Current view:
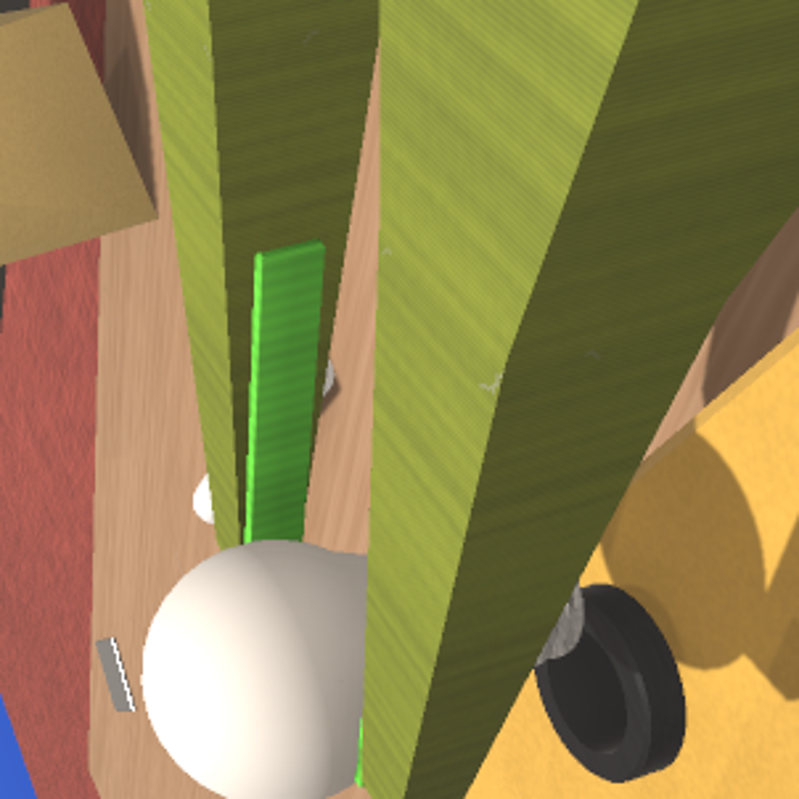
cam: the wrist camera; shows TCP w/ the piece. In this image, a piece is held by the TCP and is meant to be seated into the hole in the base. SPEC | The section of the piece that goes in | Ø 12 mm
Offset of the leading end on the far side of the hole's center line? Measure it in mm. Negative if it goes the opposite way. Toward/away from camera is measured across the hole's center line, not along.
-12.9
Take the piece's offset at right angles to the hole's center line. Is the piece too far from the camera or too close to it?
Too close to the camera, by 12.9 mm.
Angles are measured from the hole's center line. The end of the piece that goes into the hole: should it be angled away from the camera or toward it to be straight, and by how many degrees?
Toward the camera, 2°
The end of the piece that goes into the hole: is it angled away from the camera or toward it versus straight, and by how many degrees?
Away from the camera, 2°
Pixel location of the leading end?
x=544, y=590
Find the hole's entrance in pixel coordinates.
x=585, y=689
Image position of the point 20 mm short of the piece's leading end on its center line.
x=336, y=654
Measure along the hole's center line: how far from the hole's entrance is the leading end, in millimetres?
7.6 mm
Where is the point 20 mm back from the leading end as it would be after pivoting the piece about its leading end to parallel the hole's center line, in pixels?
x=333, y=655
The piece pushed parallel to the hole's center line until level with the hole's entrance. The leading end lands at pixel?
x=621, y=566
